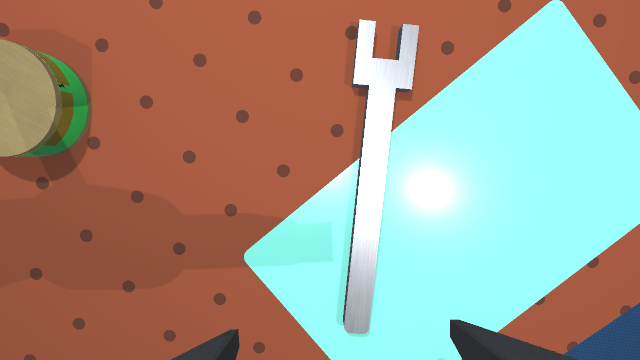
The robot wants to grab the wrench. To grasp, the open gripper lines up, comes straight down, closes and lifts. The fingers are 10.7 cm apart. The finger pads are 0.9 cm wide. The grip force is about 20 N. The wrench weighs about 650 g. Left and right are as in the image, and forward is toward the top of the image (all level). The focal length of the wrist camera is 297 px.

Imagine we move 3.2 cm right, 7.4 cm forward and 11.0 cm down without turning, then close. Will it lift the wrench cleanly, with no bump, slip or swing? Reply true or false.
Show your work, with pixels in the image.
Open fingertips: (308, 175) and (432, 170)
Their height above the table: 0.6 cm
Way in: clear.
The fingers overlap it by 0.7 cm from their tips.
Width at the pads: 2.3 cm
Once gripped, the pads press on it about 5° from head-on.
Weight: about 650 g
Center of mass: (372, 170), 0.3 cm horizontally from the middle of where it's gripped
The pads can hold that.
Answer: true
